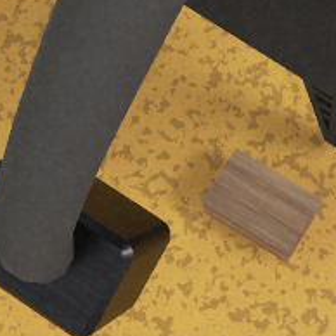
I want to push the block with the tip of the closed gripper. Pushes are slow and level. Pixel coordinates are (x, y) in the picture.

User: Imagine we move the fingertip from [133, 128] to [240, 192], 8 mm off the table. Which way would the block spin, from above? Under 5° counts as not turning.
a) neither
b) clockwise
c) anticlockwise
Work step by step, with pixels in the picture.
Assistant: In the picture, it goes mostly right.
The center of mass is at [262, 206].
The push's line passes through the center of mass.
Pushing right, through the center of mass, slides it with almost no turn.
Answer: a
